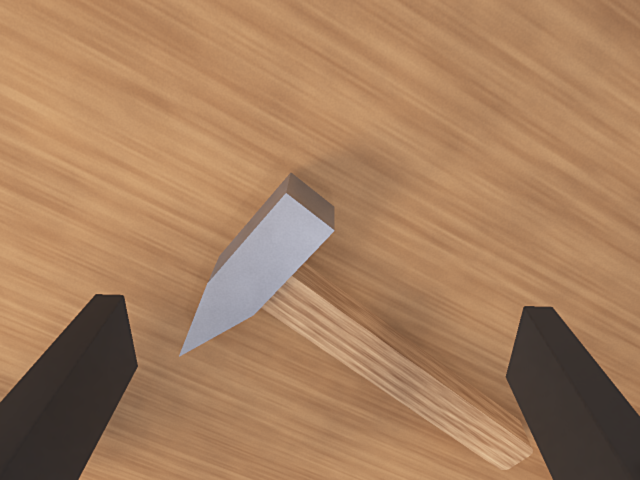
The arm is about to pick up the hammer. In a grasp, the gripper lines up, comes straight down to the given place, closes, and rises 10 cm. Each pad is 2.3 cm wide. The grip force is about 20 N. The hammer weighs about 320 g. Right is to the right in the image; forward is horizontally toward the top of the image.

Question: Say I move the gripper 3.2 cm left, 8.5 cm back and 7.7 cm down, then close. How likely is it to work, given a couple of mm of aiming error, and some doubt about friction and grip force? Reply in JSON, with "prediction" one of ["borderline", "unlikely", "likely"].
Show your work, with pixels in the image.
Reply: Open fingertips: [156, 373] and [358, 379]
Their height above the table: 0.9 cm
Way in: a finger hits the hammer at [361, 373].
Answer: {"prediction": "unlikely"}
